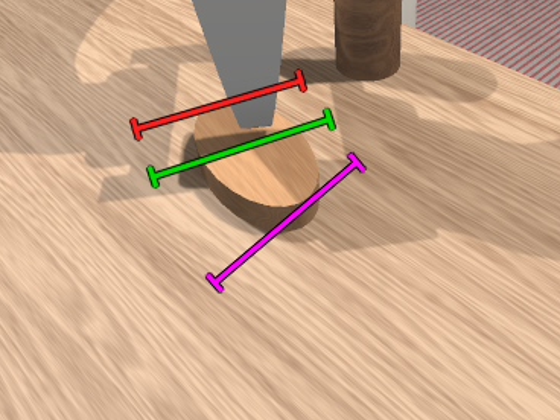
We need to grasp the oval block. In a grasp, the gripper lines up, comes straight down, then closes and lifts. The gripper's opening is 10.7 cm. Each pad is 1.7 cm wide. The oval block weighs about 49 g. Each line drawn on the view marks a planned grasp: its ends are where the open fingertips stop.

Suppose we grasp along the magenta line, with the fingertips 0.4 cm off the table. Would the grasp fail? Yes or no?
Yes
